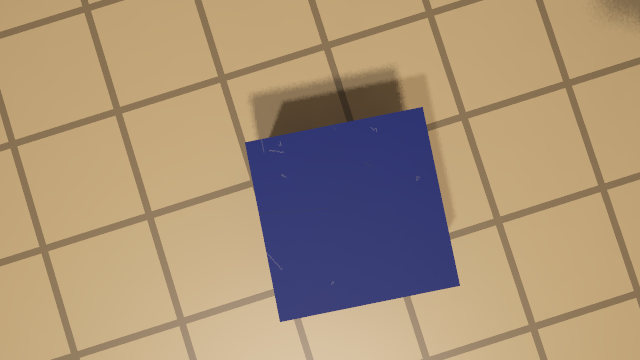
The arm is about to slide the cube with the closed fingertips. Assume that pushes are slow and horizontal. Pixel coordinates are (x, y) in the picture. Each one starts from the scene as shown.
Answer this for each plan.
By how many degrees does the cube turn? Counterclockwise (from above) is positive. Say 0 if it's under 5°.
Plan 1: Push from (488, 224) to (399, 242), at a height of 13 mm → -14
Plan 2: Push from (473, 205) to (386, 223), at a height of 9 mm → -13
